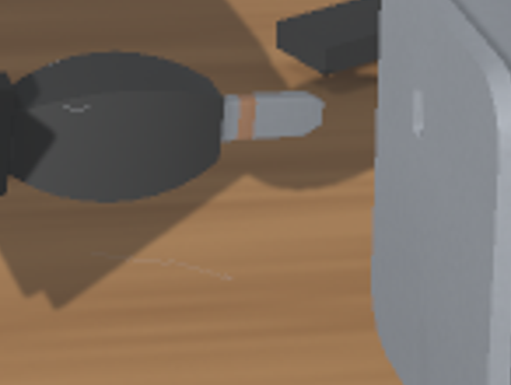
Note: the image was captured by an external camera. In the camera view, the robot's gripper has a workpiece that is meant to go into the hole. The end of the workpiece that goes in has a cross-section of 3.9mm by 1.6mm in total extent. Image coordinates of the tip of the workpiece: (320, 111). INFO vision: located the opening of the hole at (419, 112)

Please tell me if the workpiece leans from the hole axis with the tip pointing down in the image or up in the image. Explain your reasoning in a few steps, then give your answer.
Tip at (320, 111)
20 mm back along its center line: (101, 126)
If it were straight, that would be at (97, 137)
The difference has a component of 10.1 px up in the image
At about 11.81 px/mm, that's 10.1 / 11.81 = 0.9 mm
Its rear end leans asin(0.9 / 20) = 3° that way, so its tip points down in the image
Answer: Down
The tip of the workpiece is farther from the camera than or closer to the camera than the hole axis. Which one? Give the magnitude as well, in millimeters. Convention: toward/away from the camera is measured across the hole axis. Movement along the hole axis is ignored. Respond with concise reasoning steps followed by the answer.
Tip at (320, 111), hole at (419, 112)
Gap along the axis ≈ 9.3 mm
Pushed straight in, it lands at (419, 100)
Its miss has a component of 1.9 px closer to the camera
Scale that way ≈ 3.35 px/mm
Offset = 1.9 / 3.35 = 0.6 mm
Answer: Closer, 0.6 mm
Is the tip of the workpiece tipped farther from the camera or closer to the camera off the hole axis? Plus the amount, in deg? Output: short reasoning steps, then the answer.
If it were straight, the workpiece would be seen about 75° from end-on
It's seen about 69° from end-on
Its rear end leans 75 - 69 = 6° closer to the camera, so its tip points farther from the camera
Answer: Farther, 6 degrees
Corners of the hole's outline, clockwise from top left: (416, 85), (423, 95), (421, 139), (414, 129)
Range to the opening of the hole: 23.8 cm
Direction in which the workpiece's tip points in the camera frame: [0.91, 0.01, 0.41]
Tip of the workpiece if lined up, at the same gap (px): (320, 124)
